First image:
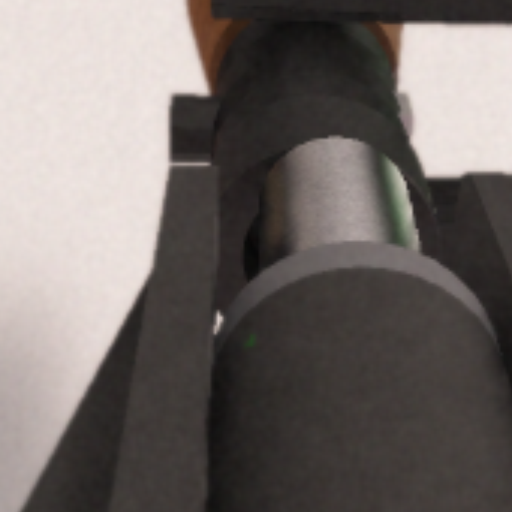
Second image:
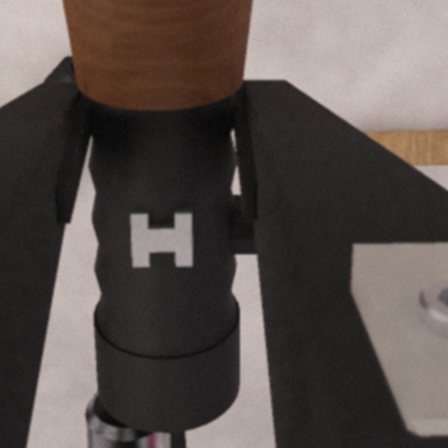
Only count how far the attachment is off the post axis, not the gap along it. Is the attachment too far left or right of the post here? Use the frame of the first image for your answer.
left

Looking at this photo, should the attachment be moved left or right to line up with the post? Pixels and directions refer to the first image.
It should be moved right.

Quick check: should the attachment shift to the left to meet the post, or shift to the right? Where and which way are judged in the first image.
It should shift to the right.

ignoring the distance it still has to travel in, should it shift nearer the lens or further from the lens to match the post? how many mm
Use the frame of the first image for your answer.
nearer the lens, 6.2 mm
